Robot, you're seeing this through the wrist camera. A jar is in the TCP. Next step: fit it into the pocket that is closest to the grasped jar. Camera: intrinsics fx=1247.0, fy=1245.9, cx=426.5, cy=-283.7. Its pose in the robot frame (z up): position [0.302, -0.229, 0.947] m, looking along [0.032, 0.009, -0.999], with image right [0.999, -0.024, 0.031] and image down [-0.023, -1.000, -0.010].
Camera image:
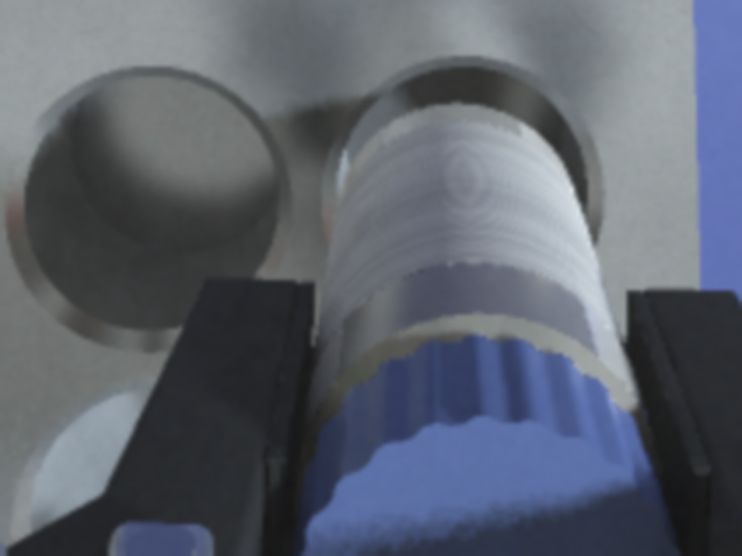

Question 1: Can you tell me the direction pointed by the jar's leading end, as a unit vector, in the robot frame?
[0.02, 0.02, -1.00]
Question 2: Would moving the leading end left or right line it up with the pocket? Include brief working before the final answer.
Leading end at (456,218), pocket at (463,197)
Gap along the axis ≈ 7.4 mm
Pushed straight in, it lands at (453,197)
Its miss has a component of 9.8 px left
Scale that way ≈ 7.24 px/mm
Offset = 9.8 / 7.24 = 1.4 mm
So: right
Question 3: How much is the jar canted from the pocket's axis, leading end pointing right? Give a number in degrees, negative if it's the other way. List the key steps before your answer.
Leading end at (456,218)
50 mm back along its center line: (474,444)
If it were straight, that would be at (486,431)
The difference has a component of 13.6 px left
At about 10.87 px/mm, that's 13.6 / 10.87 = 1.3 mm
Its rear end leans asin(1.3 / 50) = 1° that way, so its leading end points right
So: 1
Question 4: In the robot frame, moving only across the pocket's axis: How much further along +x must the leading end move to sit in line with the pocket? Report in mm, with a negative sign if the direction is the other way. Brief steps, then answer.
Move right ≈ 1.4 mm, along [0.99, 0.13, 0.00]
Move farther from the camera ≈ 0.3 mm, along [0.13, -0.99, 0.00]
x: 1.4 × 0.99 + 0.3 × 0.13 = 1.4 mm
So: 1.4
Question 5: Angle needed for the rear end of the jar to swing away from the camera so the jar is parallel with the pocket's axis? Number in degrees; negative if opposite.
-1
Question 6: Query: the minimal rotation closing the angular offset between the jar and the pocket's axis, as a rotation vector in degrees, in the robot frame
[-1, 1, 0]
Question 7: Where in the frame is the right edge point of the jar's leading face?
(560,202)
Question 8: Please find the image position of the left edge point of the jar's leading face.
(352,234)
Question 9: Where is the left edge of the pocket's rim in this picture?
(337,218)
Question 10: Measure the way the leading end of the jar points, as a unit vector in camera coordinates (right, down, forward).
[-0.01, -0.01, 1.00]
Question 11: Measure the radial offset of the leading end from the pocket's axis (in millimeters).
1.4
